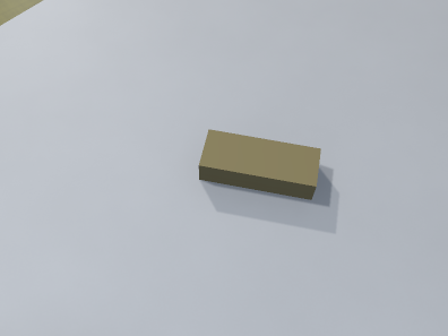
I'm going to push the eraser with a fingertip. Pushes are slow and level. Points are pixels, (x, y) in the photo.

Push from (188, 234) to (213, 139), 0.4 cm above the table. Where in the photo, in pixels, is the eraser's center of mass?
(259, 164)

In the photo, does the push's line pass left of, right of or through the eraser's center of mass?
Left of it

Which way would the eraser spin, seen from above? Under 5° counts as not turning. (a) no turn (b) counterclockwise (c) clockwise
c
